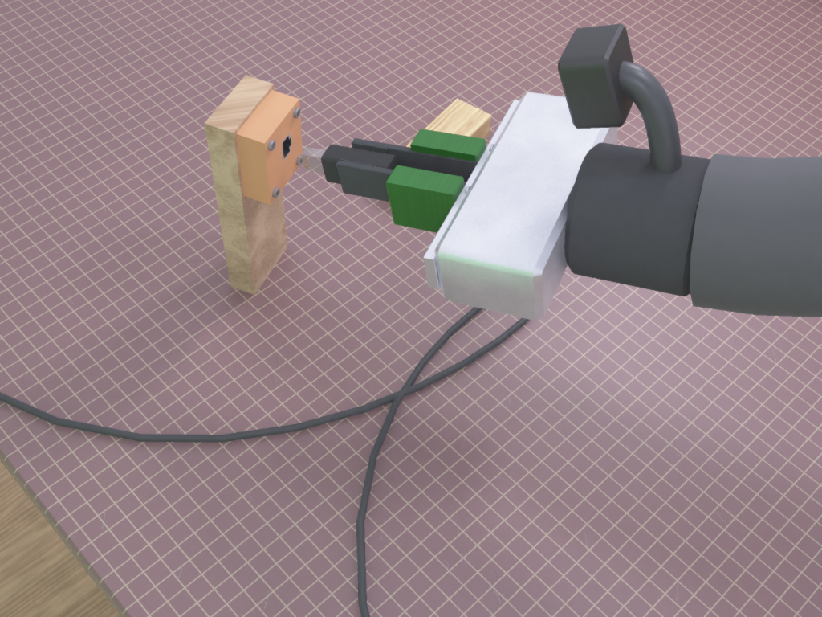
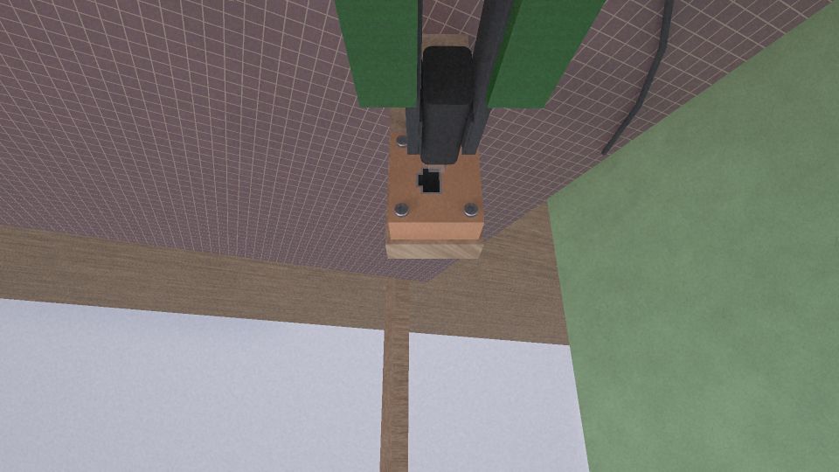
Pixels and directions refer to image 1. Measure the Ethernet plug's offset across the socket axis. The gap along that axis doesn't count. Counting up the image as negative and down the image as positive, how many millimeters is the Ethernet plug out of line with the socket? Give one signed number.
+3 mm
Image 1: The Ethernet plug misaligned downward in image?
Yes
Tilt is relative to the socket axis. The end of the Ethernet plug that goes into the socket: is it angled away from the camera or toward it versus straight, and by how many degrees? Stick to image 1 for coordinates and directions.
Away from the camera, 9°
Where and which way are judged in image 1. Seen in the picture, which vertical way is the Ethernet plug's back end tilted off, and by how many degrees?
Up, 7°
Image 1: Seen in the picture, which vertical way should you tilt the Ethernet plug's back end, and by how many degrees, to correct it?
Down, 7°
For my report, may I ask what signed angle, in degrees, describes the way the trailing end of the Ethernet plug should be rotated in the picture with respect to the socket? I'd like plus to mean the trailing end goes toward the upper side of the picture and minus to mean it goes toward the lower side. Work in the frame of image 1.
-7°
